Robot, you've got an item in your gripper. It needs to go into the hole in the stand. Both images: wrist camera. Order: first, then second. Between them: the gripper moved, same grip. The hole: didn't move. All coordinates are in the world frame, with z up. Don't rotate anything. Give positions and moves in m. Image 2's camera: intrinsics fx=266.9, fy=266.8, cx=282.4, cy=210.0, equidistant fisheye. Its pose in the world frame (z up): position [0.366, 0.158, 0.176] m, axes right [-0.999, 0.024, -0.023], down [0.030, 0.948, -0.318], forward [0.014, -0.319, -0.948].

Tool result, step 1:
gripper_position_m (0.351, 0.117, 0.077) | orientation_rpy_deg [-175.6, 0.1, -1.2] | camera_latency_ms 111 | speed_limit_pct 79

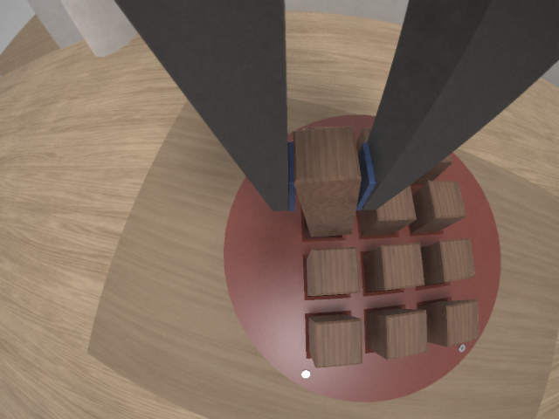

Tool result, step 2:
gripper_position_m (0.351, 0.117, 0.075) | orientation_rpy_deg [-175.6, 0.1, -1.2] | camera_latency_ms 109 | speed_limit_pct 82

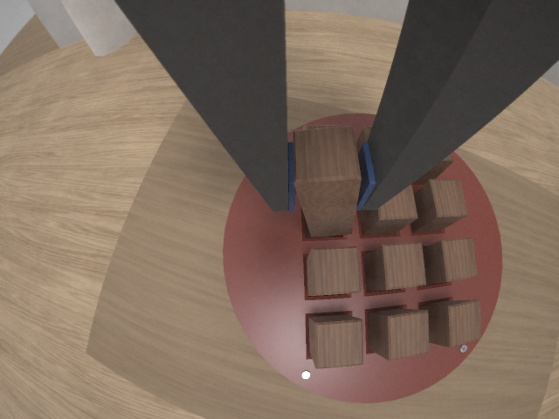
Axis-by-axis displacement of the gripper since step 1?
(0.000, 0.000, -0.002)

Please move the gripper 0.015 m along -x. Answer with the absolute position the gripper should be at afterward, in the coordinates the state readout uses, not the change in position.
(0.336, 0.117, 0.075)
